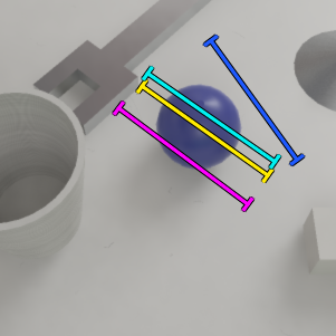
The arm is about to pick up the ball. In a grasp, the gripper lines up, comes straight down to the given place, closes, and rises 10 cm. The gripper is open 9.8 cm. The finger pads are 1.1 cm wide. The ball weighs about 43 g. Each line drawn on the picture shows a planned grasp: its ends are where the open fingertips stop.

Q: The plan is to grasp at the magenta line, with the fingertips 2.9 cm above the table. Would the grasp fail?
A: Yes.
